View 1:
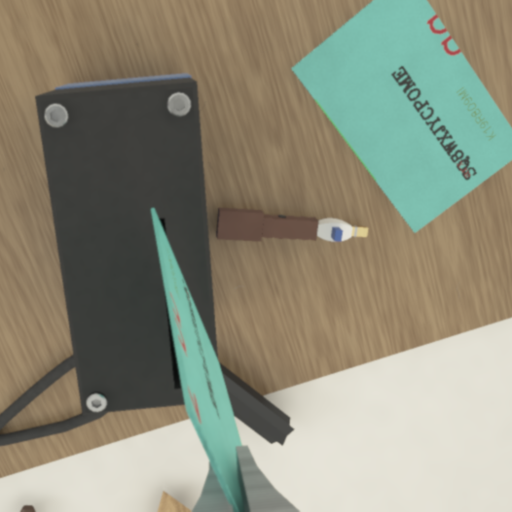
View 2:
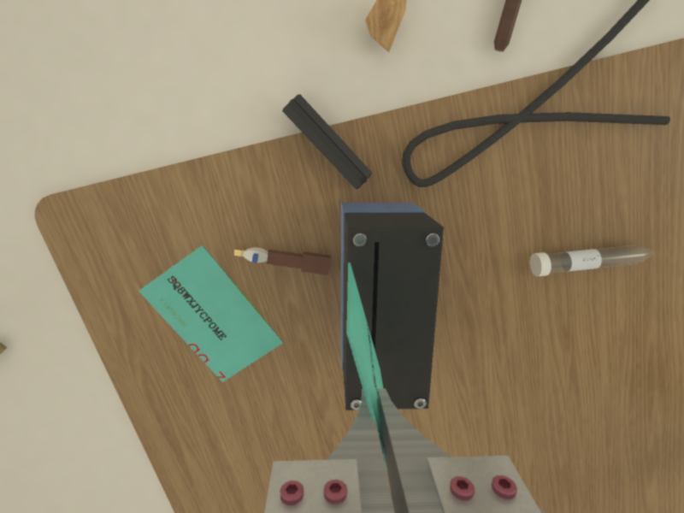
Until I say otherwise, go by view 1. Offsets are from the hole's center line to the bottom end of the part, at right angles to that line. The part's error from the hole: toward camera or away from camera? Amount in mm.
Toward camera, 7.3 mm.
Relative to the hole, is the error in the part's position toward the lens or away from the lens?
Toward the lens
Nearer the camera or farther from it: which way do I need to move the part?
Farther from it.
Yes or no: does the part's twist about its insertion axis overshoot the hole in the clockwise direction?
No
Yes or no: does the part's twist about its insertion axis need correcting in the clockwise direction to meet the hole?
Yes
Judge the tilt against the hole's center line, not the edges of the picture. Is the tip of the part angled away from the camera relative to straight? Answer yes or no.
no
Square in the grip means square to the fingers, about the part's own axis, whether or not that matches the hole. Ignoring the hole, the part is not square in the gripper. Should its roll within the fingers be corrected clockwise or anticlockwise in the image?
Clockwise
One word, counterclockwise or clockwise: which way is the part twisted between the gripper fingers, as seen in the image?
counterclockwise
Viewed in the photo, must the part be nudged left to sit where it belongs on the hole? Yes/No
Yes
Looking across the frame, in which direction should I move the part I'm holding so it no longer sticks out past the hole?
To the left.
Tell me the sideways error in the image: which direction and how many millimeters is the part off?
Right, 5.4 mm
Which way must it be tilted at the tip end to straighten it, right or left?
right
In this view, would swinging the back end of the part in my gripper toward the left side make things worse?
No
